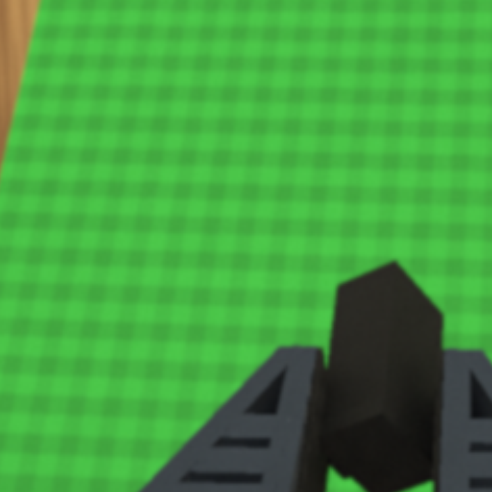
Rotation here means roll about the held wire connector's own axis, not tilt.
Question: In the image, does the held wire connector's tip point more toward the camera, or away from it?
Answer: Away
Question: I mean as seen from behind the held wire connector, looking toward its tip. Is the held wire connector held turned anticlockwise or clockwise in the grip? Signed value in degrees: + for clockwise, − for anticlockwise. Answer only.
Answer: -32
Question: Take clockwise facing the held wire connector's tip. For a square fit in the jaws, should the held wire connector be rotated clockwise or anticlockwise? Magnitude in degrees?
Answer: 32° anticlockwise
